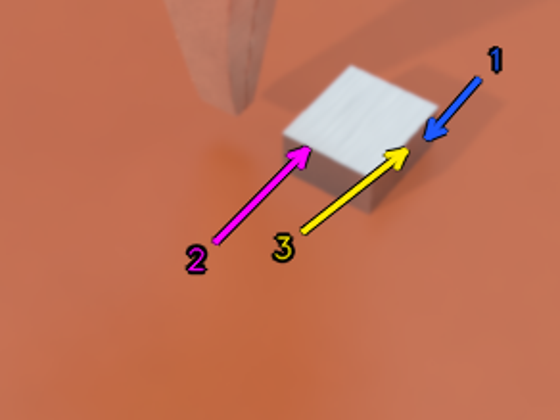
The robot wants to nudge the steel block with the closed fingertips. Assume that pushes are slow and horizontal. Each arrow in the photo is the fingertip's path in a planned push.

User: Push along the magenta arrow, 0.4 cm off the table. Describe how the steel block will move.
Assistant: It slides, and turns clockwise by about 10° (seen from above).
